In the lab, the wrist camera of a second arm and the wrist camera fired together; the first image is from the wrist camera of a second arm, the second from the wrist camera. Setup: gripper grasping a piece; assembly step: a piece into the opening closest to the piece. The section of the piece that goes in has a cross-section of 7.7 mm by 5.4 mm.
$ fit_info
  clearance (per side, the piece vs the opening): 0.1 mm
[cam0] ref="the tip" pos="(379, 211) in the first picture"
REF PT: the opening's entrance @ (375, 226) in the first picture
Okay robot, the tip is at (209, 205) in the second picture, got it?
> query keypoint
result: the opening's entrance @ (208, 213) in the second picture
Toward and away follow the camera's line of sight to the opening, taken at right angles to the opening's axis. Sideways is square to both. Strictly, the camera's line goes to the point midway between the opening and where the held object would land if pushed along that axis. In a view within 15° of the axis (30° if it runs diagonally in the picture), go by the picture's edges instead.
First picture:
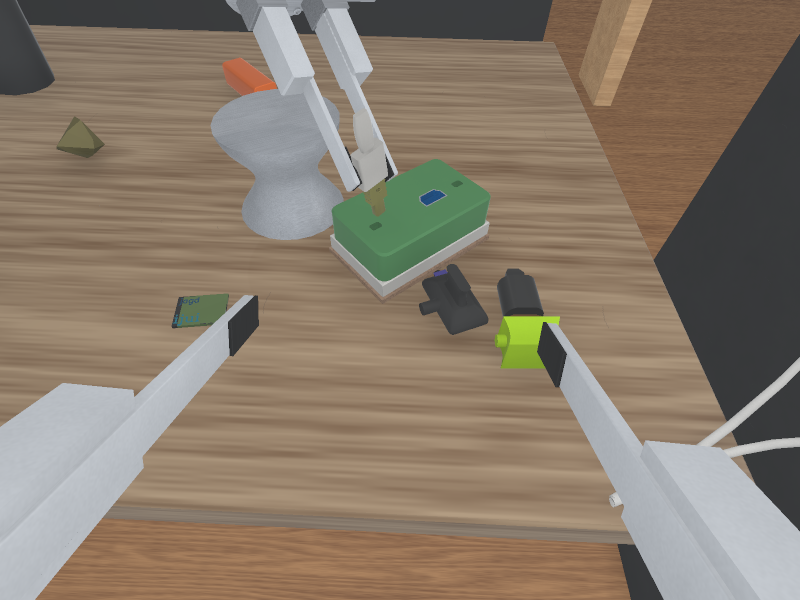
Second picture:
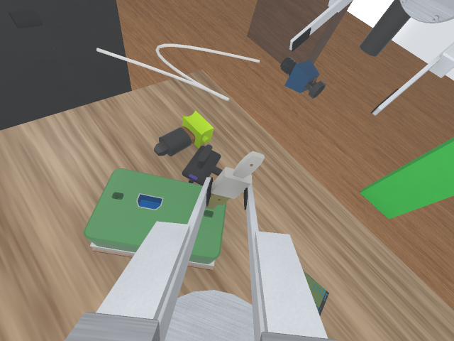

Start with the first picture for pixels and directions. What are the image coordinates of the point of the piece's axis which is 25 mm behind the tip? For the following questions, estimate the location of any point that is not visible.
(373, 182)
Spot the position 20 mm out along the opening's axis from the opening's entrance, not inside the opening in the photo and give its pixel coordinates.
(375, 201)
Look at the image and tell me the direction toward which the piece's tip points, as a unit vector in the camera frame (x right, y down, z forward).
[0.10, 0.52, 0.85]
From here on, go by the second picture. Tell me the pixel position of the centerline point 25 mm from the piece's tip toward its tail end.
(222, 192)
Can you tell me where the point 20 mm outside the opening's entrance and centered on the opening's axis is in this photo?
(213, 204)
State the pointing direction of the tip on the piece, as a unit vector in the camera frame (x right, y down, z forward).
[-0.41, 0.50, 0.76]
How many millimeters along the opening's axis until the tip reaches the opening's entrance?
12.3 mm
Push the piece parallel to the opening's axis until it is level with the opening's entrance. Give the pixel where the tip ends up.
(207, 211)
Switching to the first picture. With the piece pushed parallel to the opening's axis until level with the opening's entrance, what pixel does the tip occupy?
(379, 226)
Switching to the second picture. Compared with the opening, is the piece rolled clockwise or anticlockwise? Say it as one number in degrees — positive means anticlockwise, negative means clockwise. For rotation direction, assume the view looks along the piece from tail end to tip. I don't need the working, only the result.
+4
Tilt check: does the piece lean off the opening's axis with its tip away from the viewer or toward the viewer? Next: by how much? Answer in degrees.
5° toward
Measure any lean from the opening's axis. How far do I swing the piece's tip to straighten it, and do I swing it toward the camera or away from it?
5°, away from the camera
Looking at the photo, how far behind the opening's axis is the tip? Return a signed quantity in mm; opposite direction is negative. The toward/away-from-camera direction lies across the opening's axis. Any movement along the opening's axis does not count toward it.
+1.6
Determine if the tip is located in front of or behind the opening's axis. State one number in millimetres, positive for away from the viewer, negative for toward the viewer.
+1.6
